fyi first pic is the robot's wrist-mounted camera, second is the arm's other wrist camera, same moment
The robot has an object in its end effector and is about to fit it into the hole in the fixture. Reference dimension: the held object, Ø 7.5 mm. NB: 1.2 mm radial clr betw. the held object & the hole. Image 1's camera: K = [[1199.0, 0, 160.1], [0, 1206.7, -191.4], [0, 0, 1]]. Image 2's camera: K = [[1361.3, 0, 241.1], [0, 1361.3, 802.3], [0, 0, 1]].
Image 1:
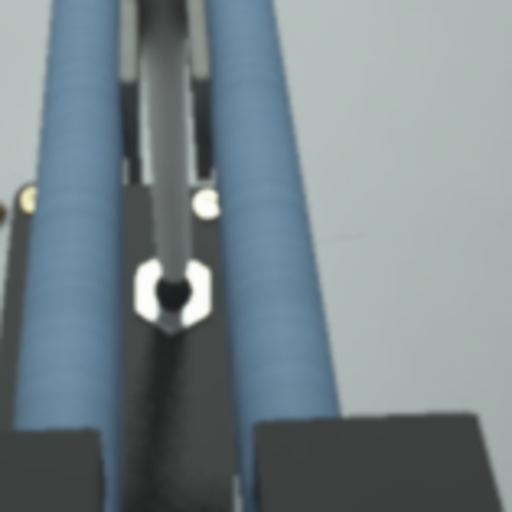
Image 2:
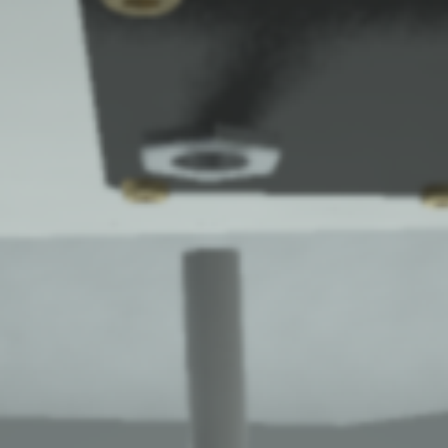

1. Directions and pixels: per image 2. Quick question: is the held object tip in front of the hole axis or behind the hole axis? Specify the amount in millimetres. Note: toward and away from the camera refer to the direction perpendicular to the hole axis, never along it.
behind, 1.6 mm
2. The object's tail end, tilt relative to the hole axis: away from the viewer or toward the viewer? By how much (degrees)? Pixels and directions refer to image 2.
0°
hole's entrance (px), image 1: (173, 290)
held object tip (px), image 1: (174, 264)
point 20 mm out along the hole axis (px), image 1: (175, 252)
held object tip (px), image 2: (210, 253)
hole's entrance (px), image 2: (210, 162)
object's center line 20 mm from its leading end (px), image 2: (217, 420)
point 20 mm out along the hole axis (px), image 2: (211, 335)
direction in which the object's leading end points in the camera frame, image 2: [-0.04, -0.98, -0.21]
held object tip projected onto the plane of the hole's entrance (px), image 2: (210, 165)
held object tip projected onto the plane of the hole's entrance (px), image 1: (173, 283)
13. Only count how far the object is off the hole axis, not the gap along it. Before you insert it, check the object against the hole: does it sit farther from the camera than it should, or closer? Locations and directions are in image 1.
Farther
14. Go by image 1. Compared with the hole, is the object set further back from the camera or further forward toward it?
Further back
